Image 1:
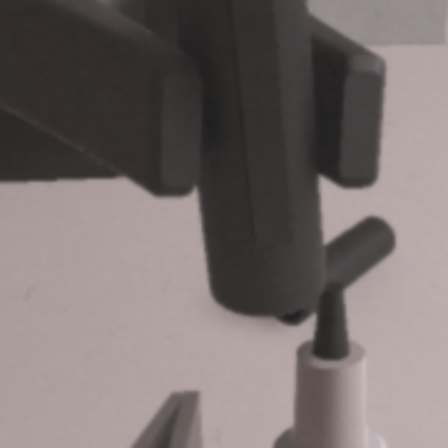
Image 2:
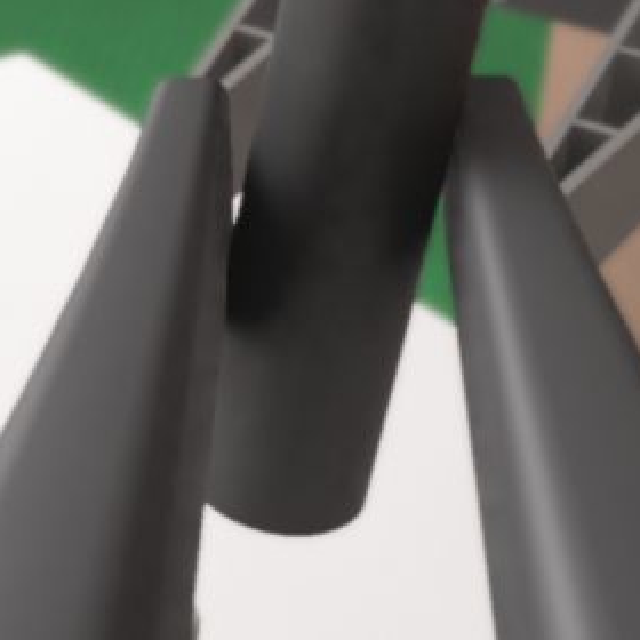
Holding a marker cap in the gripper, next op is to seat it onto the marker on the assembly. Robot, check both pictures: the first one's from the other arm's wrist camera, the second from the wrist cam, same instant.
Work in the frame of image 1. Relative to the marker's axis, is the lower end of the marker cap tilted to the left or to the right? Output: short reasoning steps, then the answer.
Lower end at (268, 284)
30 mm back along its center line: (247, 68)
If it were straight, that would be at (266, 50)
The difference has a component of 17.9 px to the left
At about 8.72 px/mm, that's 17.9 / 8.72 = 2.1 mm
Its upper end leans asin(2.1 / 30) = 4° that way, so its lower end points to the right
Answer: Right
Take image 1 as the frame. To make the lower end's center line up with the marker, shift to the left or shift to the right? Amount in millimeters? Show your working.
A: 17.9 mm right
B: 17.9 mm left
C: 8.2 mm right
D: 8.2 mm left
Lower end at (268, 284), marker at (331, 286)
Gap along the axis ≈ 3.2 mm
Pushed straight on, it lands at (268, 307)
Its miss has a component of 63.5 px to the left
Scale that way ≈ 7.78 px/mm
Offset = 63.5 / 7.78 = 8.2 mm
Answer: C
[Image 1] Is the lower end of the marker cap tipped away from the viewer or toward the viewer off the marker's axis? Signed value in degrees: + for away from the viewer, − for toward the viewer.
10
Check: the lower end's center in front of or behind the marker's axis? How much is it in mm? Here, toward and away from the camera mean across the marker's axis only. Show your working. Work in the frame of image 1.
Image 1: lower end at (268, 284), marker at (331, 286)
Image 2: lower end at (275, 480), marker at (147, 528)
Let g be the gap along the axis, d the offset away from image 1's camera, and s the offset to the right in image 1
s ≈ -8.2 mm
In image 1 it looks 0.2 mm out along the axis: 0.9 g + 0.43 d + 0.01 s = 0.2
In image 2 it looks 3.5 mm out along the axis: 0.73 g - 0.6 d + 0.31 s = 3.5
Solving: g = 3.2 mm, d = -6.1 mm
Answer: 6.1 mm in front
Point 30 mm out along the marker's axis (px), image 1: (335, 62)
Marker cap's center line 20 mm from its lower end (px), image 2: (327, 253)
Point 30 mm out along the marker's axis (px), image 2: (159, 195)
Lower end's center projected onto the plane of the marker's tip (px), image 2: (273, 512)
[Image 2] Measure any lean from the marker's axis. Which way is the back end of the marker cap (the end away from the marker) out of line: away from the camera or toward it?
Away from the camera
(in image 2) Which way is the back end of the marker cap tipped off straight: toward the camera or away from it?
The back end is tipped away from the camera.
